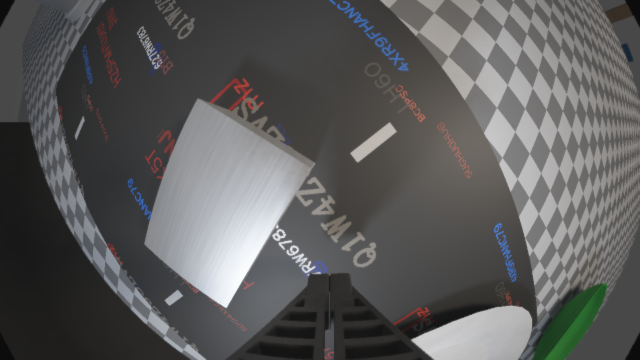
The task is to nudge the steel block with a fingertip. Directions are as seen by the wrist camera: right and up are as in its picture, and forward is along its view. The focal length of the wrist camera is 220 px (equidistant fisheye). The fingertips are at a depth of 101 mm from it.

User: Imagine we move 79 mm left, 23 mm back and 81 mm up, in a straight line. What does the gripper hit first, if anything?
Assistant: The steel block

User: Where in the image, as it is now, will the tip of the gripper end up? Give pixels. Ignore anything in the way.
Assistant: (156, 114)

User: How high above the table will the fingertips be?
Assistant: 41 mm
